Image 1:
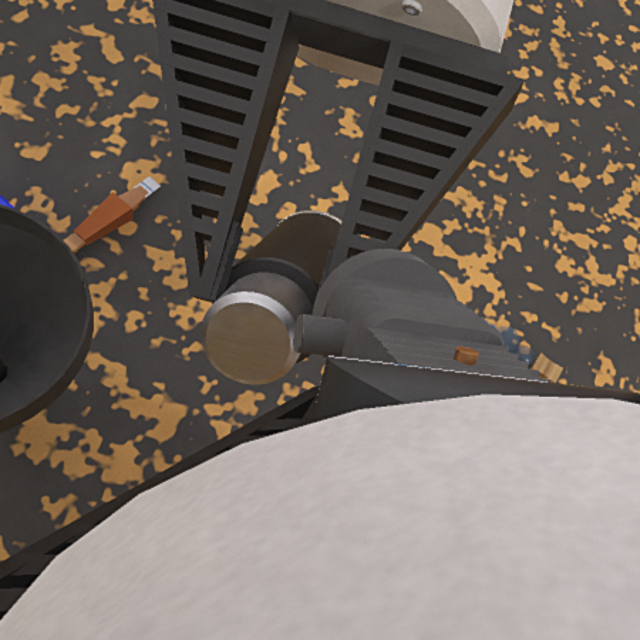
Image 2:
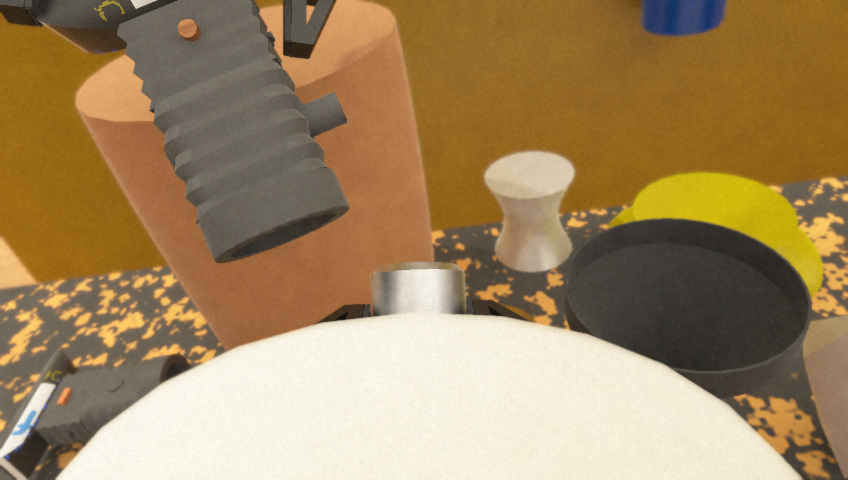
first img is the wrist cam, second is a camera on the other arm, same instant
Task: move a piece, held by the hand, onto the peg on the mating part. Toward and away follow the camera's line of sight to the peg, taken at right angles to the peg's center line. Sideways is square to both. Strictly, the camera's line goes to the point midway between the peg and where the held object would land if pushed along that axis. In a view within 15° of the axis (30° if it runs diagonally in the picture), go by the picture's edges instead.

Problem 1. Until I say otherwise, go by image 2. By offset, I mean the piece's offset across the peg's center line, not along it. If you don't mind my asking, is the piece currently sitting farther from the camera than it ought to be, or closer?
closer

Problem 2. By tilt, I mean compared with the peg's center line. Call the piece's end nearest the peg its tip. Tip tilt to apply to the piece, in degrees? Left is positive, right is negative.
+22°

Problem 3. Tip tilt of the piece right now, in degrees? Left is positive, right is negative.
-22°

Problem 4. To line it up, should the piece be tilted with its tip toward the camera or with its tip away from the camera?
Tilt it 5° with its tip toward the camera.

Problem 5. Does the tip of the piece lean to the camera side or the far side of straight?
It leans to the far side, by 5°.

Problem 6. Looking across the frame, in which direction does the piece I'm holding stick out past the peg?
To the left.

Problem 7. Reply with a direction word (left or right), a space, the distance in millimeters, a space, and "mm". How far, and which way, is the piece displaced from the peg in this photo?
left 31.9 mm

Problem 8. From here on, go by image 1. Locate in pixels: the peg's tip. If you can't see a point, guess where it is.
(248, 342)

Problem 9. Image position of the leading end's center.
(381, 316)

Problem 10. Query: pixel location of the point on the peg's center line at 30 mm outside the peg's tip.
(207, 394)

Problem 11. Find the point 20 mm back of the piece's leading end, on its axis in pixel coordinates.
(407, 344)

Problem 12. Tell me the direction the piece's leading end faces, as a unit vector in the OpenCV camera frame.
[-0.39, -0.30, 0.87]

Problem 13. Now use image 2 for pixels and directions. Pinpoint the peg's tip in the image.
(417, 266)

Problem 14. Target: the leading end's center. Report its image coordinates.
(284, 235)

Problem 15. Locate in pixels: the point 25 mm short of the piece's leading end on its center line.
(241, 136)

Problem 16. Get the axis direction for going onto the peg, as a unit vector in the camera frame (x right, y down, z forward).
[0.04, 0.99, -0.16]

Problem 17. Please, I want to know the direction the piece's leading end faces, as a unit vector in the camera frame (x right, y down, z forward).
[0.40, 0.92, -0.02]

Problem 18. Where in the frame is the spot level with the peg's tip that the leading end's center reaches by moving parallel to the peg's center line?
(284, 262)

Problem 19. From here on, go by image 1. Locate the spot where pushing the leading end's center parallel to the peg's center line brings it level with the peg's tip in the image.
(384, 307)

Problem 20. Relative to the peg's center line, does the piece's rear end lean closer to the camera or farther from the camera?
closer

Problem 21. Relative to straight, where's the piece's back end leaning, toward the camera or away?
It's leaning toward the camera.
